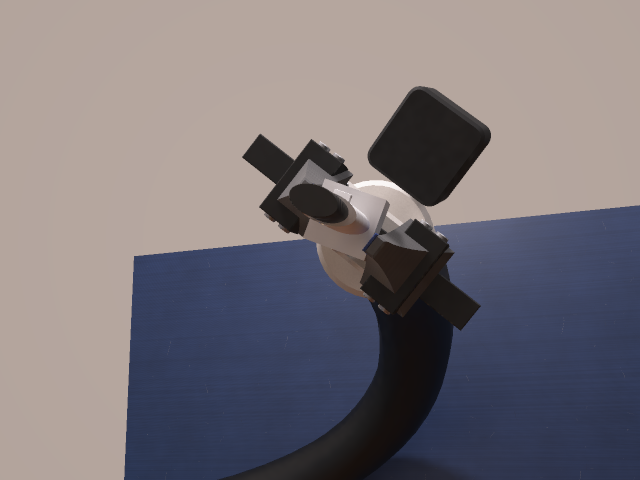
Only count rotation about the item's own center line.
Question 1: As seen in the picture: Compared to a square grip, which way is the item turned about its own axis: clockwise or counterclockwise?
Counterclockwise

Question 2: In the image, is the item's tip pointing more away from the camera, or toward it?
Toward

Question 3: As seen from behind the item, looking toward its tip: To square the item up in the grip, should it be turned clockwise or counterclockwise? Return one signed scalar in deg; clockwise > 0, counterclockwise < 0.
-18

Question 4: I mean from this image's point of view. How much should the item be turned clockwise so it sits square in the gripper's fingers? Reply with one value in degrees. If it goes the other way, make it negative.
18
